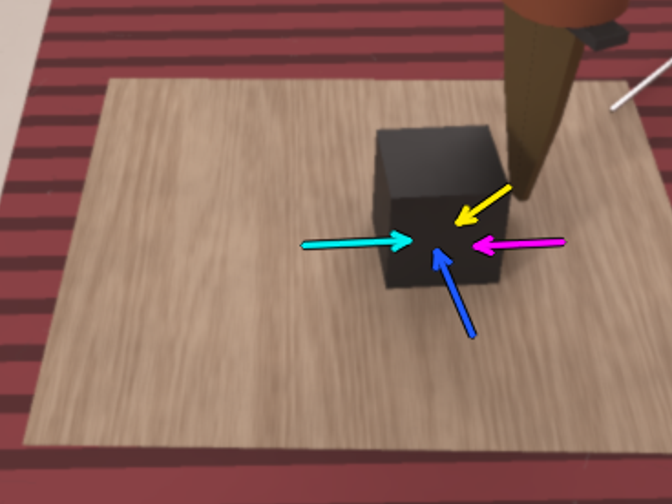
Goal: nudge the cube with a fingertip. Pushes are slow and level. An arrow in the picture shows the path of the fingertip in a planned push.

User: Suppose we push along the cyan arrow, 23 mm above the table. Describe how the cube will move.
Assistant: It slides, and turns counterclockwise by about 15° (seen from above).
